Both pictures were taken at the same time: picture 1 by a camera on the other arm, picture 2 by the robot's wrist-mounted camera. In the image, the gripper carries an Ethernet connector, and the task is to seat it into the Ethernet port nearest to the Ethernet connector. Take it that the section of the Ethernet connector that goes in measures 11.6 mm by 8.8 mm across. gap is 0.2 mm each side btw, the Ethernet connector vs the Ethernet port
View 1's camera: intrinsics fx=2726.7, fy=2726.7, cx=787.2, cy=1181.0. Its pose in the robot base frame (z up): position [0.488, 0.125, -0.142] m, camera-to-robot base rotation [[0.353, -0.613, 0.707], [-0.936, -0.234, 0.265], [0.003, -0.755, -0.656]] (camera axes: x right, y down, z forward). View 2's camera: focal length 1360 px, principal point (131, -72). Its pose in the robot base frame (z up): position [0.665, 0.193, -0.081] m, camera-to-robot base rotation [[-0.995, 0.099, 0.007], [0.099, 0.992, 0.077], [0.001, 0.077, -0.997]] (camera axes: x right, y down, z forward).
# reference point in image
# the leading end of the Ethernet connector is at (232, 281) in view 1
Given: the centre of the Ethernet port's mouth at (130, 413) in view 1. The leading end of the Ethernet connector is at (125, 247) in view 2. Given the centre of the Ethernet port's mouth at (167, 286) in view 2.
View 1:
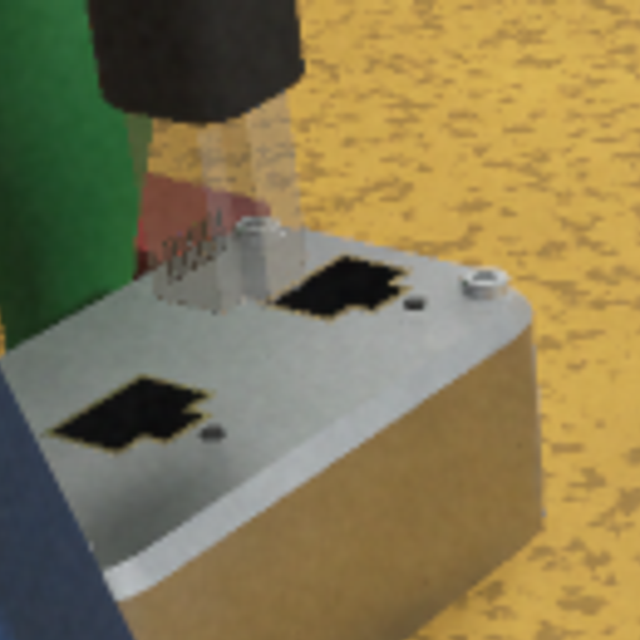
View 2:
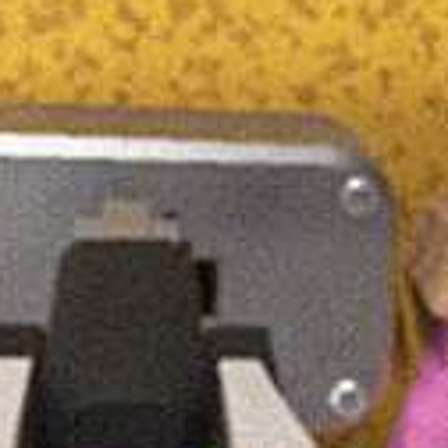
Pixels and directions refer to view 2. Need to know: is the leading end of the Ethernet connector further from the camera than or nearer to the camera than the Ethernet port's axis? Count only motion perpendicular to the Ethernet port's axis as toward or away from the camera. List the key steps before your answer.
View 2: leading end at (125, 247), Ethernet port at (167, 286)
View 1: leading end at (232, 281), Ethernet port at (130, 413)
Let g be the gap along the axis, d the offset away from view 2's camera, and s the offset to the right in view 2
s ≈ -4.7 mm
In view 2 it looks -4.7 mm out along the axis: 0.33 g + 0.94 d + 0.04 s = -4.7
In view 1 it looks 9.3 mm out along the axis: 0.91 g + 0.26 d - 0.33 s = 9.3
Solving: g = 11.0 mm, d = -8.7 mm
Answer: Nearer
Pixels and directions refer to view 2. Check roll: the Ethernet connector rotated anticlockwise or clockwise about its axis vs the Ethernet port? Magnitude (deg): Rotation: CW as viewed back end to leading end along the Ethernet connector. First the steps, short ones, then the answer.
Across its leading end, its midline runs from (74, 246) to (177, 247)
Matched to the Ethernet port, that would run from (74, 245) to (177, 248)
So it's rolled about 1° anticlockwise
Answer: 1° anticlockwise
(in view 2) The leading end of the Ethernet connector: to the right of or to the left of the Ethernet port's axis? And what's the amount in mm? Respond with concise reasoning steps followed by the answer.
Leading end at (125, 247), Ethernet port at (167, 286)
Gap along the axis ≈ 11.0 mm
Pushed straight in, it lands at (126, 219)
Its miss has a component of 38.8 px to the left
Scale that way ≈ 8.25 px/mm
Offset = 38.8 / 8.25 = 4.7 mm
Answer: 4.7 mm left
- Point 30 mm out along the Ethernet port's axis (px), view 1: (68, 39)
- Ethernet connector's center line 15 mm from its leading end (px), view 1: (205, 90)
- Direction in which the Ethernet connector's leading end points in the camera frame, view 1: [0.01, 0.76, 0.65]
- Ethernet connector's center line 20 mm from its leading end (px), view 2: (125, 312)
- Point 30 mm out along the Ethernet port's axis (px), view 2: (175, 389)
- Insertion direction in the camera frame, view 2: [0.00, -0.08, 1.00]
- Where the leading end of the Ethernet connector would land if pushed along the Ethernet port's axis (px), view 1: (249, 410)
